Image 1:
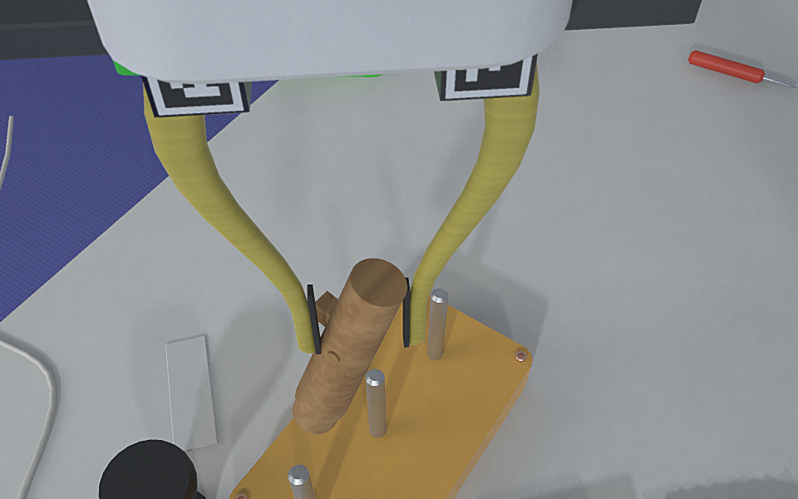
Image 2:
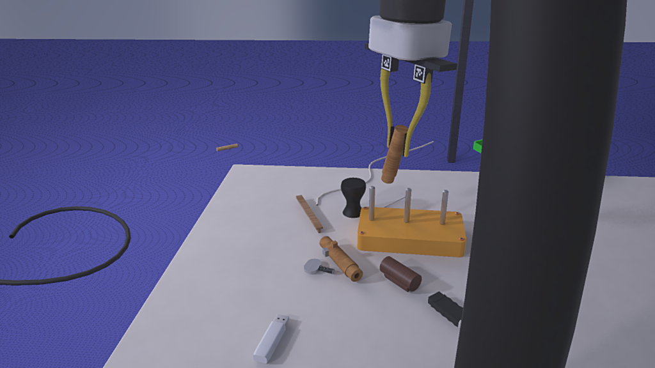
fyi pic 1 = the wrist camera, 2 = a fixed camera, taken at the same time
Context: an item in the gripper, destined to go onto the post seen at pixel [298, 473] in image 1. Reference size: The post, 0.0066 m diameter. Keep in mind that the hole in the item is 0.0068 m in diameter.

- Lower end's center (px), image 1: (315, 412)
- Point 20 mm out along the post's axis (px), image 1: (290, 446)
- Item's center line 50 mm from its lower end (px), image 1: (355, 330)
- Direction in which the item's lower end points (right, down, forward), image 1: [-0.30, 0.60, 0.74]
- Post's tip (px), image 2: (372, 186)
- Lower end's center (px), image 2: (387, 179)
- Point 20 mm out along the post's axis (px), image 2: (372, 171)
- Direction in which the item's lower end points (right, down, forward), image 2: [-0.13, 0.72, 0.68]
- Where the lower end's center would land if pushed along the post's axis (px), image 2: (387, 185)
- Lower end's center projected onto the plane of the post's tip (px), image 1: (317, 422)
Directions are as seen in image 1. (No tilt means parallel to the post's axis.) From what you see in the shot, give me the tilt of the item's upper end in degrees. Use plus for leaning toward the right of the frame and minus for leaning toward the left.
17°
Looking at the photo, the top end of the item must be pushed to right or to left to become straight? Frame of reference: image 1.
left
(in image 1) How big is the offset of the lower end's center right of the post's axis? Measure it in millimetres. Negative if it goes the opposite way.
10
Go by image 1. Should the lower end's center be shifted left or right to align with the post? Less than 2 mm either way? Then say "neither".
Left
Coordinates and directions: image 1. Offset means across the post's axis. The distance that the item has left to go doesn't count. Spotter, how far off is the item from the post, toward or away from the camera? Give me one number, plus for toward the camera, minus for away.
-15 mm
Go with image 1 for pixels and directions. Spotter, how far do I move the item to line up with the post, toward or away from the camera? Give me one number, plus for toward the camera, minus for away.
+15 mm
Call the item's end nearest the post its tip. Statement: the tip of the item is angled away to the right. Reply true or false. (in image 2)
false
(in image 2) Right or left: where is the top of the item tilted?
right
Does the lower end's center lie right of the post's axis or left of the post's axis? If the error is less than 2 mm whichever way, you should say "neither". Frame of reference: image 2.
Right
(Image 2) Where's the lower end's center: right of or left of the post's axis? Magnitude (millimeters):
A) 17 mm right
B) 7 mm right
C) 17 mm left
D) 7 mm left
A
